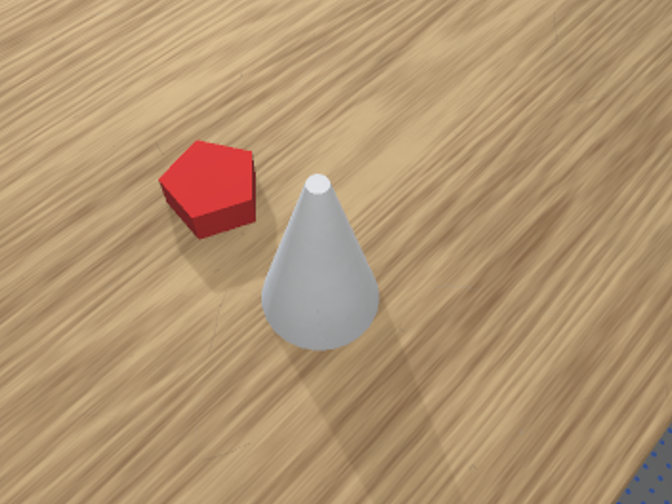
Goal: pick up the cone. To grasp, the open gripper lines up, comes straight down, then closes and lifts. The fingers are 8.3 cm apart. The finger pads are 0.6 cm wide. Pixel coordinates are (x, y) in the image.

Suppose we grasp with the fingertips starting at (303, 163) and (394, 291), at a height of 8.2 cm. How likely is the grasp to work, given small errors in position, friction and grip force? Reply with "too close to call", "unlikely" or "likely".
unlikely
